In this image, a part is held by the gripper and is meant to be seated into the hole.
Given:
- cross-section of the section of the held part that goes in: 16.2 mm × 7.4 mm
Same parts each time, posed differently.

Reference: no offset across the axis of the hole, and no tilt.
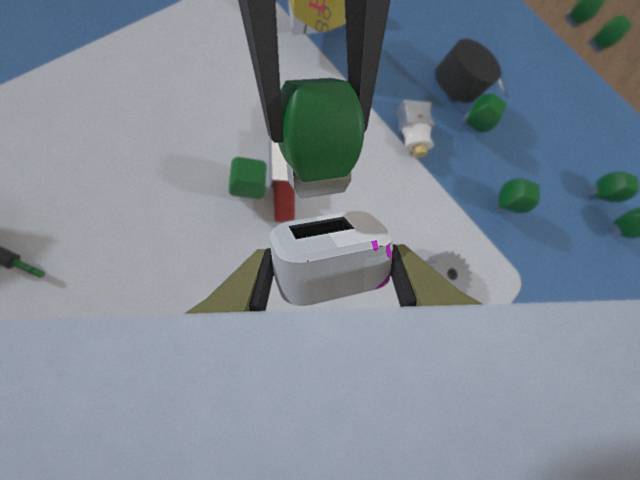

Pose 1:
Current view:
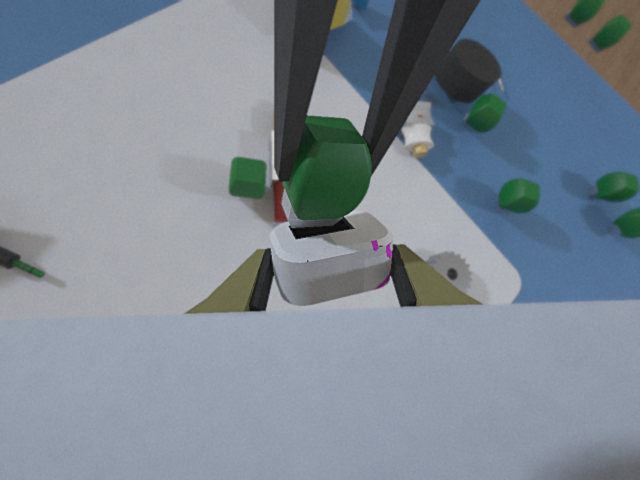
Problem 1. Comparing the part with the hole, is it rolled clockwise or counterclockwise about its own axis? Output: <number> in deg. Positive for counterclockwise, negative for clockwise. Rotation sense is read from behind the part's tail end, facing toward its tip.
2
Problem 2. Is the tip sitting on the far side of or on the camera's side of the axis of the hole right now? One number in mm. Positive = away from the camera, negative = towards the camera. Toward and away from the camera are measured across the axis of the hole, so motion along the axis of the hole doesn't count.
-1
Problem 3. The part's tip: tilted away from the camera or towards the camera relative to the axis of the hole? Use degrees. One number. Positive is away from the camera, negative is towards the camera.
15
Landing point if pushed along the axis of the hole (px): [310, 229]
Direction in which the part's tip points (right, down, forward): [-0.23, 0.71, 0.67]
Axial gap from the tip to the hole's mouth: 3 mm

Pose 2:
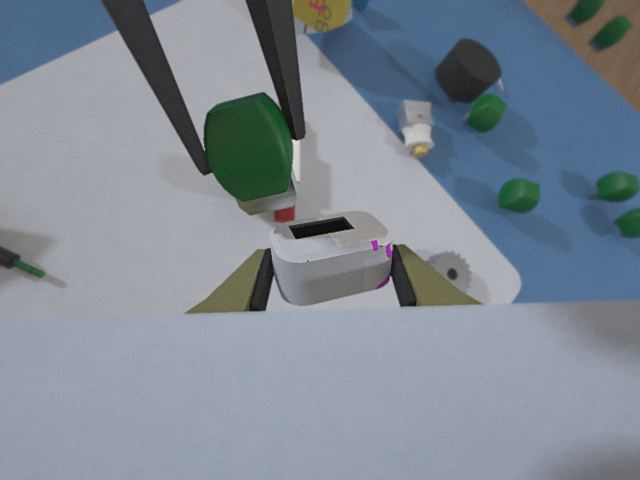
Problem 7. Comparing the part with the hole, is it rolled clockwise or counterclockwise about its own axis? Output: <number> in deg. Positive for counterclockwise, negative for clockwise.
-17
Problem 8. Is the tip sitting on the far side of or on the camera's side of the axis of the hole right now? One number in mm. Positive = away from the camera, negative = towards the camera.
0
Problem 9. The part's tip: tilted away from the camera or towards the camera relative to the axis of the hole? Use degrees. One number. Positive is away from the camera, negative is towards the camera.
2
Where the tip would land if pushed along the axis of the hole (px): [275, 230]
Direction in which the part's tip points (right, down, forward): [0.22, 0.82, 0.52]
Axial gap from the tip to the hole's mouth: 8 mm

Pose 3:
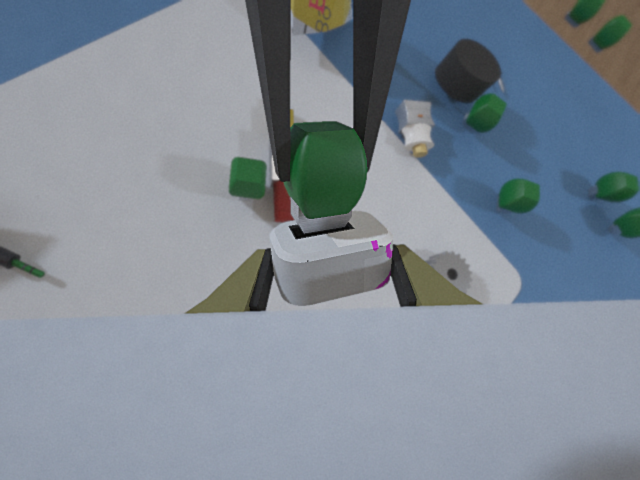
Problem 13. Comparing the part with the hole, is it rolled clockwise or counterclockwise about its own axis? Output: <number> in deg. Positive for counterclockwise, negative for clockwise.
3
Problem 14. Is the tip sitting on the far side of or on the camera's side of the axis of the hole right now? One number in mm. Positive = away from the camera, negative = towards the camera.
0
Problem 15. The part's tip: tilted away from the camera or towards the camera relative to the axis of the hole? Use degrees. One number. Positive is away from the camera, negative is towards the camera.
-1
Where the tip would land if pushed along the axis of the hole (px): [321, 227]
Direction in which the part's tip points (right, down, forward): [-0.02, 0.88, 0.48]
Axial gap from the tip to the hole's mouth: 0 mm

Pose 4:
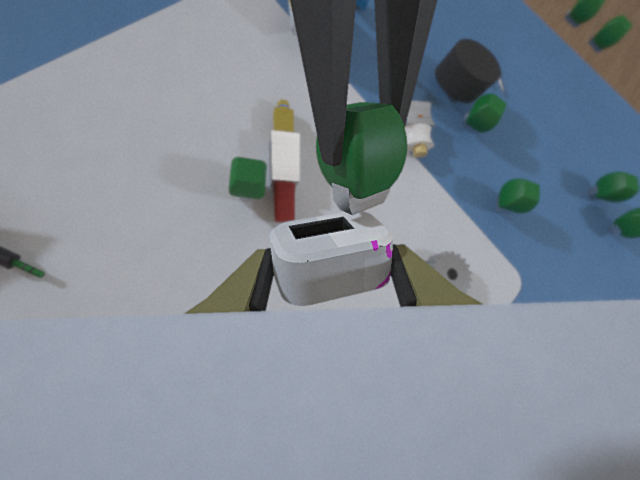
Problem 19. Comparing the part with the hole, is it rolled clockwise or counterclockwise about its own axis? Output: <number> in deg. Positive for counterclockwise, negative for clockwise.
19
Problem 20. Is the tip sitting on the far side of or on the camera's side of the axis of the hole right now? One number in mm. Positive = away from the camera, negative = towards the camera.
6
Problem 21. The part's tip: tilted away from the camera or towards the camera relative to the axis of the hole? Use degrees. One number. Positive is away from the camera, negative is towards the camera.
0
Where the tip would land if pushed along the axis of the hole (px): [361, 218]
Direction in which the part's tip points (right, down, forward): [0.07, 0.87, 0.48]
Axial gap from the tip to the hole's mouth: 4 mm

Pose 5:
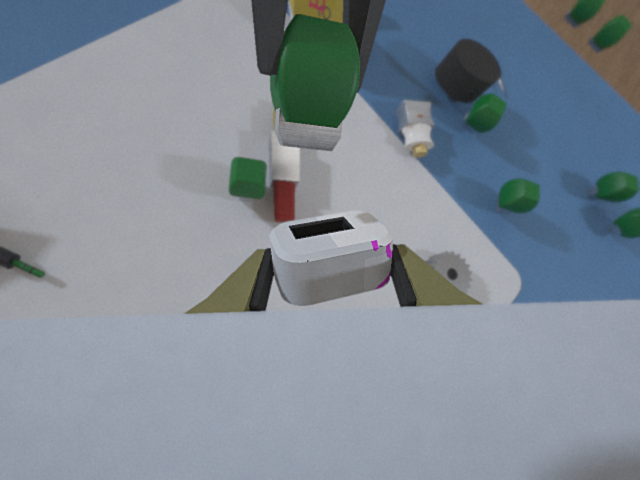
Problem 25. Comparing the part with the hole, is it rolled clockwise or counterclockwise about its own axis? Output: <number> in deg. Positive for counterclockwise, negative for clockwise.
-4
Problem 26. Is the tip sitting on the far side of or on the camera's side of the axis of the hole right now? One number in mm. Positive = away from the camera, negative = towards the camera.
0
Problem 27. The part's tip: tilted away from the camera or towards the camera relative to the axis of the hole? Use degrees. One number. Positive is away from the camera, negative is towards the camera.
-13
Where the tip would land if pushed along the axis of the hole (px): [310, 227]
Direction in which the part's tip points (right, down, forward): [-0.11, 0.96, 0.27]
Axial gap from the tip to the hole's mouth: 24 mm

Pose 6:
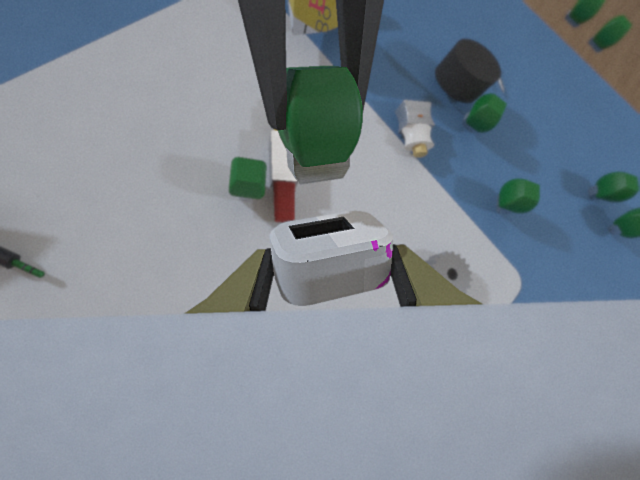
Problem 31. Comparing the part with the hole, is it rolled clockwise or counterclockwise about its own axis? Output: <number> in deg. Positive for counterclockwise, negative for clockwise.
1
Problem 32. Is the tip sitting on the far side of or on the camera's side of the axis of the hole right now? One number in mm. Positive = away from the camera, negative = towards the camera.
4
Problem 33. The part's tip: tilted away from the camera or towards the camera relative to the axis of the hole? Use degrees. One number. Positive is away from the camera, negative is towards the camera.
0
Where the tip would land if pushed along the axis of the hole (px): [320, 221]
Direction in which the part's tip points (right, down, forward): [0.03, 0.87, 0.49]
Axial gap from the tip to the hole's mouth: 14 mm

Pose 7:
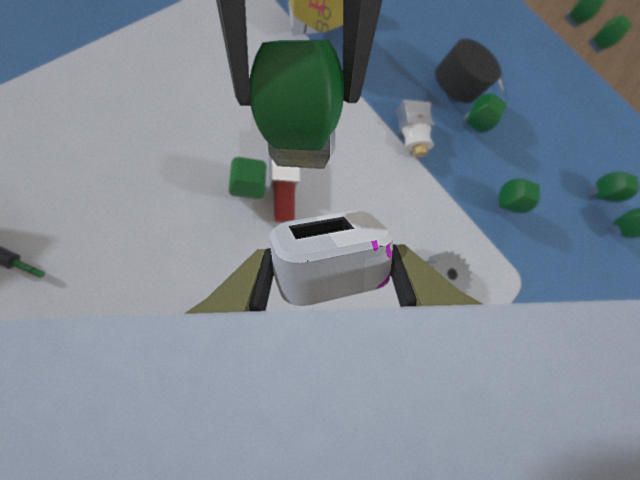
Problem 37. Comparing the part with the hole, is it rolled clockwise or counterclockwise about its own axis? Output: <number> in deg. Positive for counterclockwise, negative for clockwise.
-31
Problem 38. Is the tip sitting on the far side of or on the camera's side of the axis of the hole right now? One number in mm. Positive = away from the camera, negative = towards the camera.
-1
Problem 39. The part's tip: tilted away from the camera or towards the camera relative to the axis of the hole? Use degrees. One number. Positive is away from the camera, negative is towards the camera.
2
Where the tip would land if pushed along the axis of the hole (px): [307, 229]
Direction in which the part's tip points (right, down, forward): [0.02, 0.85, 0.52]
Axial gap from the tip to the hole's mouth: 20 mm
